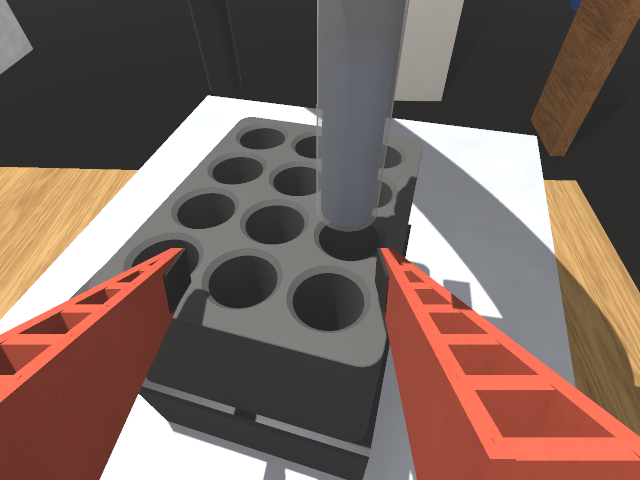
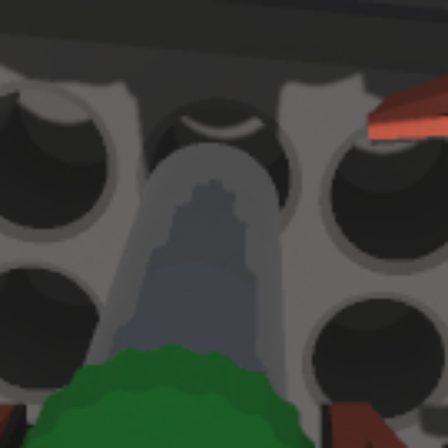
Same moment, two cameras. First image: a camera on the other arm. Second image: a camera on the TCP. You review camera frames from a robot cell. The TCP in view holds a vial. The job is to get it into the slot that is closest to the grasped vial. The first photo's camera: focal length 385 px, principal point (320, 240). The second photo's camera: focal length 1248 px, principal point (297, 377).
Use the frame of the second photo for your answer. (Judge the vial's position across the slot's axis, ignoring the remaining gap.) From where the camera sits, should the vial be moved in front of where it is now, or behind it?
in front

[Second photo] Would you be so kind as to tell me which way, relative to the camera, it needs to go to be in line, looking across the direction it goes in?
Toward the camera

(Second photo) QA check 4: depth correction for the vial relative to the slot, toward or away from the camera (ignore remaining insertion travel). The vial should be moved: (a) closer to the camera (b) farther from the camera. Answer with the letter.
a
